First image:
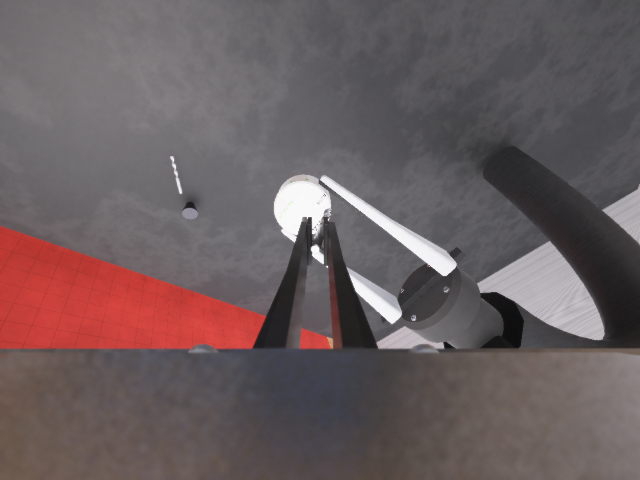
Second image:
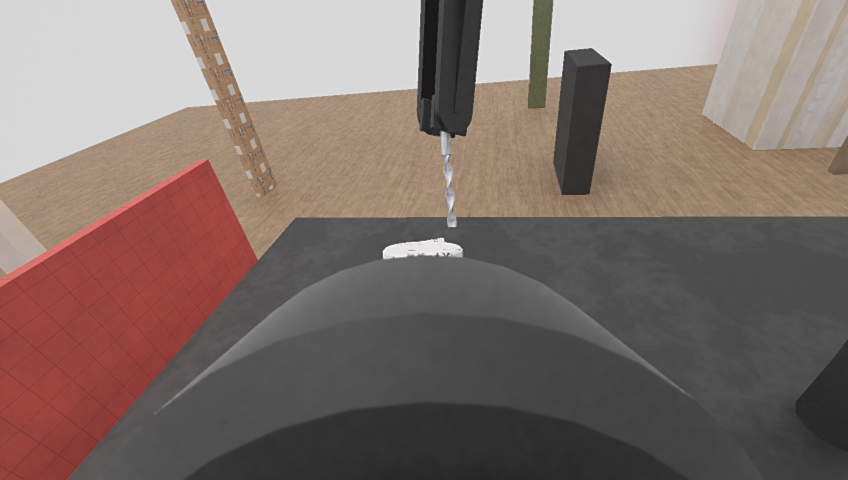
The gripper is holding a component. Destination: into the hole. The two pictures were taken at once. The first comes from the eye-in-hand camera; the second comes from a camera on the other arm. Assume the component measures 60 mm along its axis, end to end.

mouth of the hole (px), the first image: (304, 219)
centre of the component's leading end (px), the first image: (328, 209)
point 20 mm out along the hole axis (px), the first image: (303, 231)
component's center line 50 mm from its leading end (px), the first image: (318, 240)
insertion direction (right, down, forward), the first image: [0.00, -0.43, 0.90]
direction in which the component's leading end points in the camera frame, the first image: [0.12, -0.40, 0.91]
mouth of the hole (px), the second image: (412, 249)
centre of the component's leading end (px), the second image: (452, 227)
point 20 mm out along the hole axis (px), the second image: (411, 208)
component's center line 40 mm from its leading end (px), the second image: (445, 140)
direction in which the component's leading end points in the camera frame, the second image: [0.08, 1.00, 0.04]
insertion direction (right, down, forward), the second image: [0.02, 0.99, 0.16]
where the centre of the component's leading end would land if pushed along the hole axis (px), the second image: (452, 251)
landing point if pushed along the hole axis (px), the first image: (327, 204)
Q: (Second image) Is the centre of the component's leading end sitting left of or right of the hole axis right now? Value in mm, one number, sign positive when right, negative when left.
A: 19.0
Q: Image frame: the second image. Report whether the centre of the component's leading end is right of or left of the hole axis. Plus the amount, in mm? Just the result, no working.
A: right, 19.0 mm
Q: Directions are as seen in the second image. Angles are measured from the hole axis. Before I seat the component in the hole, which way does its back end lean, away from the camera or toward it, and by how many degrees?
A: Away from the camera, by 6.4 degrees.
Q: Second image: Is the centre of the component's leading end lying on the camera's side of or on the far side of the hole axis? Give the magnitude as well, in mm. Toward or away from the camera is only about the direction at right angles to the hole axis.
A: camera's side, 5.1 mm
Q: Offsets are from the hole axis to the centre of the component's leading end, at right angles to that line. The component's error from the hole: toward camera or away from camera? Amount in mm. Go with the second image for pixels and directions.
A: Toward camera, 5.1 mm.
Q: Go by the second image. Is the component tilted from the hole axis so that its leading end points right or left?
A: right
